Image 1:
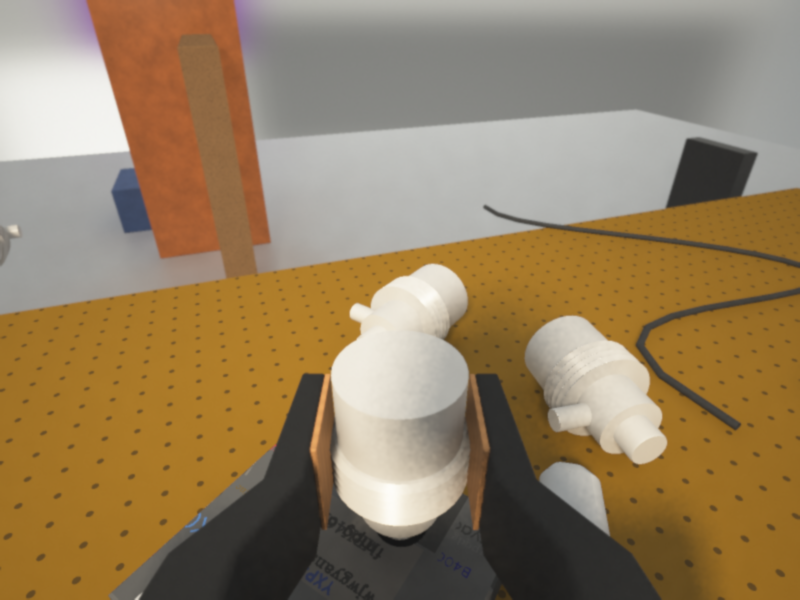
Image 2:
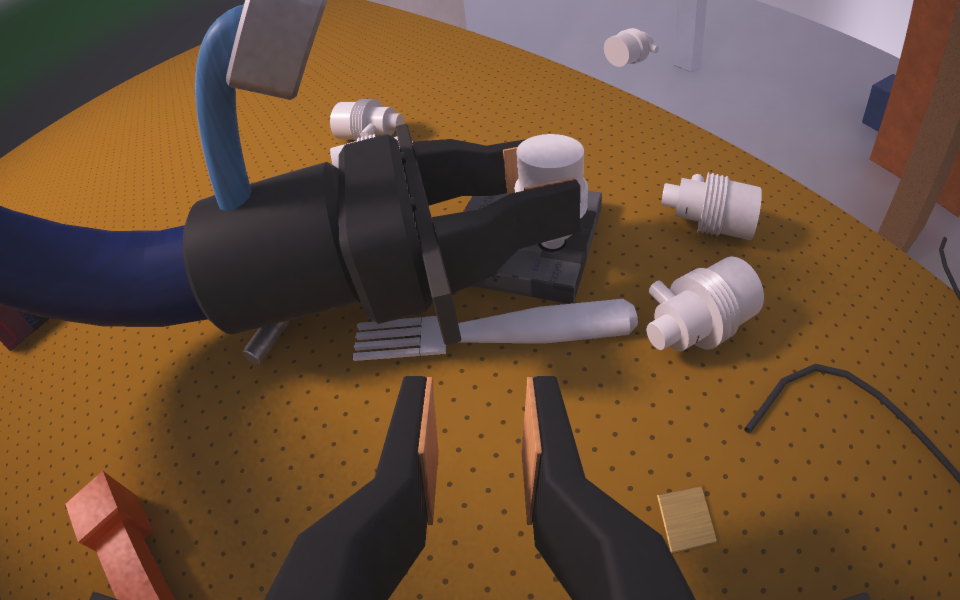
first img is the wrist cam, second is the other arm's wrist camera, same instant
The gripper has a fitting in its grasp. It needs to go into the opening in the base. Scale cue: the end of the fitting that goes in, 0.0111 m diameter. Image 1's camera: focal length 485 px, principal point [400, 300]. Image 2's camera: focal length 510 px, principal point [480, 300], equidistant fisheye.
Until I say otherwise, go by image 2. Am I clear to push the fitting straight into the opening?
Yes. It's lined up and straight, so guide it straight in.
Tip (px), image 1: [399, 519]
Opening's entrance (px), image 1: [401, 521]
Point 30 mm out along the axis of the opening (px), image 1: [401, 434]
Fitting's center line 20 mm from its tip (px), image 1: [399, 464]
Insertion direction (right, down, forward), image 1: [0.00, 0.85, 0.52]
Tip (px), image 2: [552, 241]
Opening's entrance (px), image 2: [551, 241]
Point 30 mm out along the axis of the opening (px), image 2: [550, 186]
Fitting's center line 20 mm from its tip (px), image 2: [551, 205]
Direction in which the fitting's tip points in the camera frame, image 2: [0.11, 0.68, 0.73]
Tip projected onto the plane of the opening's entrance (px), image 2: [552, 241]
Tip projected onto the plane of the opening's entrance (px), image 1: [399, 519]
